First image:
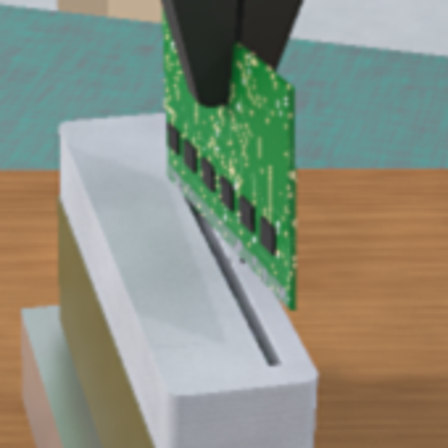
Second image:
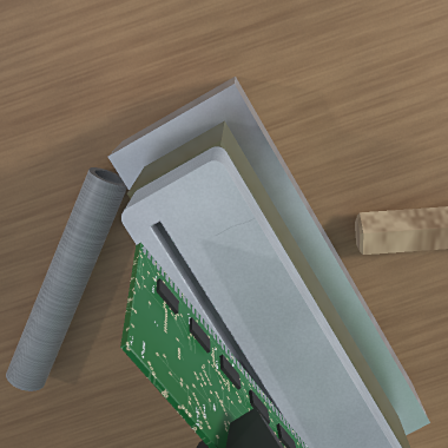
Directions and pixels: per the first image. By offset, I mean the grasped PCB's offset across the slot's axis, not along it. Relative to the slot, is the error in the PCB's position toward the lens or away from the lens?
Toward the lens
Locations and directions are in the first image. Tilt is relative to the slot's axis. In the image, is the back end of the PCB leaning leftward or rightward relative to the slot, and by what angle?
Leftward, 3°
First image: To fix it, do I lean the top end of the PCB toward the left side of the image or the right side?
Right side
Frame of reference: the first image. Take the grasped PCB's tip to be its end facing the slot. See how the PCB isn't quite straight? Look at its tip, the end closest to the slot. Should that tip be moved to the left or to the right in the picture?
Left
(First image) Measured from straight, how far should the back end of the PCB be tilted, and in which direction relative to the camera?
7°, toward the camera
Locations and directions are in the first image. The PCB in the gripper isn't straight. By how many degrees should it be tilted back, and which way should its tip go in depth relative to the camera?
7°, tip away from the camera
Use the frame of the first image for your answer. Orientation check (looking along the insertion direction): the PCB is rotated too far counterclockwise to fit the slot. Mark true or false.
True
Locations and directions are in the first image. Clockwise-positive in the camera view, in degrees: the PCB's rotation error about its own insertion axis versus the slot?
-4°
